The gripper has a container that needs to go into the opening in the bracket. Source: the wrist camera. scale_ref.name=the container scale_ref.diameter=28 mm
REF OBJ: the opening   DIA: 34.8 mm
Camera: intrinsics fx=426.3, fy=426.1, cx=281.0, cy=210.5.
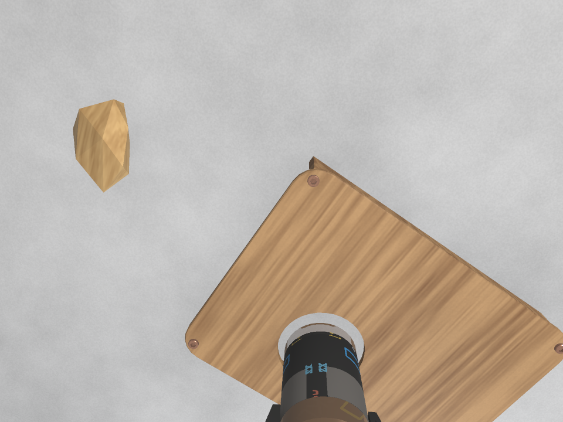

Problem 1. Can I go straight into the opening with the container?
Yes. It's lined up and straight, so guide it straight in.
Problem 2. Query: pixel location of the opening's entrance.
(320, 350)
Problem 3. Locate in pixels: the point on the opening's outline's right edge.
(364, 349)
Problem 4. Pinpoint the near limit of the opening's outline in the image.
(318, 312)
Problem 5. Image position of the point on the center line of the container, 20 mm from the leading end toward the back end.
(321, 386)
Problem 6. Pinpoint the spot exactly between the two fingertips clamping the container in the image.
(323, 415)
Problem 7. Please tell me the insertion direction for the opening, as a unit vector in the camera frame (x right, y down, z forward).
[0.05, -0.33, 0.94]
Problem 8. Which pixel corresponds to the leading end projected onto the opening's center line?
(321, 352)
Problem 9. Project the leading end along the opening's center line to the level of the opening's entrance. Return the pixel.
(319, 347)
